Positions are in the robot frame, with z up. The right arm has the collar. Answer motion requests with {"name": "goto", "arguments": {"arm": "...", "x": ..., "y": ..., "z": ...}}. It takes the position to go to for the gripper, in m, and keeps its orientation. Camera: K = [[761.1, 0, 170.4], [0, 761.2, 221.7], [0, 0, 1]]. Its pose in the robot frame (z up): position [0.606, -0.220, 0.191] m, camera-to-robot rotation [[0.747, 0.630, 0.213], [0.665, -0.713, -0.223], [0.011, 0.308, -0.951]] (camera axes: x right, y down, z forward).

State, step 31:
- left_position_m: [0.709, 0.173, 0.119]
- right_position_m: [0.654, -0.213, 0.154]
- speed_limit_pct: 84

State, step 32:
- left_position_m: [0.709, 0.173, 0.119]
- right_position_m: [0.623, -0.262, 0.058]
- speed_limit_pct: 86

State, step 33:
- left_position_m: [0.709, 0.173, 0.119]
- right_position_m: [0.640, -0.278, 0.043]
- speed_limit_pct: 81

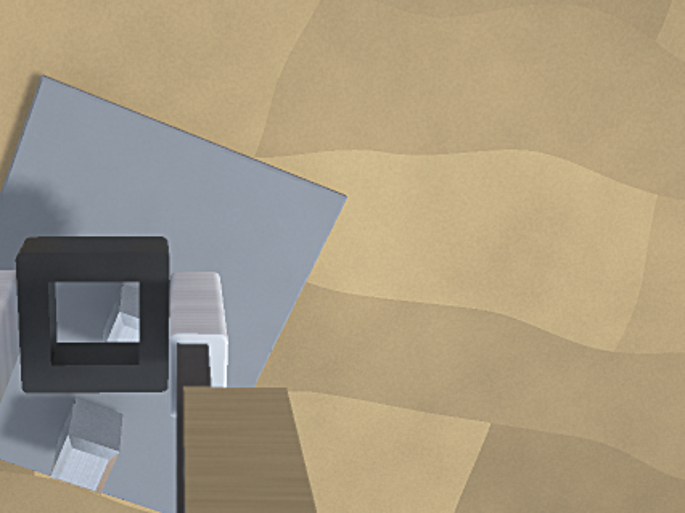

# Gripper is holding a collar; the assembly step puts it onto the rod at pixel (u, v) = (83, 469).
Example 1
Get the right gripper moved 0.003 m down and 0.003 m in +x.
{"name": "goto", "arguments": {"arm": "right", "x": 0.643, "y": -0.278, "z": 0.040}}
